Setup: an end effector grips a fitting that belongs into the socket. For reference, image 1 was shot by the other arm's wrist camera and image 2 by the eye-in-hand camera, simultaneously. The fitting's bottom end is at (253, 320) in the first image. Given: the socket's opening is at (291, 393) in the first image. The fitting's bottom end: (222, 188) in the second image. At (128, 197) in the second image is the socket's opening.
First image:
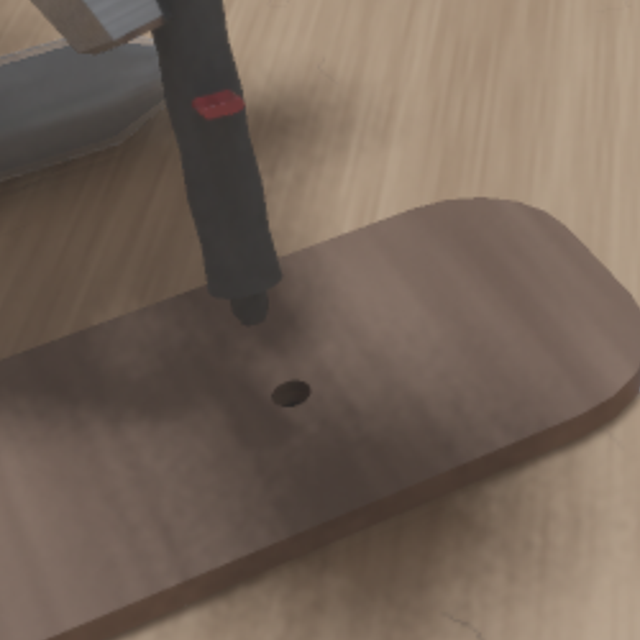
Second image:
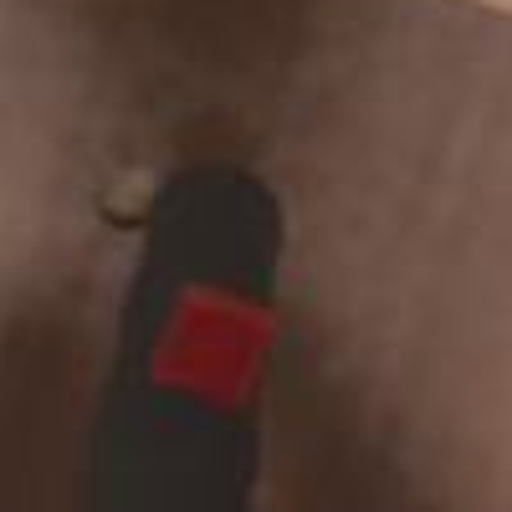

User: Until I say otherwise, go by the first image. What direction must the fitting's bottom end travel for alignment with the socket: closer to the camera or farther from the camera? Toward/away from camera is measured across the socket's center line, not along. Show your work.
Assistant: The first image: tip at (253, 320), socket at (291, 393)
The second image: tip at (222, 188), socket at (128, 197)
Let g be the gap along the axis, d the offset away from the first image's camera, and s the offset to the right in the first image
s ≈ -2.6 mm
In the first image it looks 9.2 mm out along the axis: 0.76 g + 0.64 d = 9.2
In the second image it looks -0.5 mm out along the axis: 0.24 g + 0.82 d - 0.52 s = -0.5
Solving: g = 18.6 mm, d = -7.7 mm
Final answer: farther

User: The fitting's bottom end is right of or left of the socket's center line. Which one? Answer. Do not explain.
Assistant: left

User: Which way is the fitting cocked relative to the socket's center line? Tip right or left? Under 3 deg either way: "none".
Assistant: none

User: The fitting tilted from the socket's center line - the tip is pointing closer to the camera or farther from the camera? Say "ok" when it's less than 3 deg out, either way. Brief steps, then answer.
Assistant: If it were straight, the fitting would be seen about 52° from end-on
It's seen about 69° from end-on
Its tail end leans 69 - 52 = 17° farther from the camera, so its tip points closer to the camera
Final answer: closer
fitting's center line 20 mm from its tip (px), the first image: (218, 160)
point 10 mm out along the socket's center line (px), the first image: (278, 332)
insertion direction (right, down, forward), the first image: [0.10, 0.84, 0.53]
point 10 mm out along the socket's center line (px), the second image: (128, 231)
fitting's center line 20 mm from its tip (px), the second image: (190, 358)
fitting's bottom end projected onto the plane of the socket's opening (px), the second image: (207, 131)
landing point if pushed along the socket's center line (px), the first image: (279, 438)
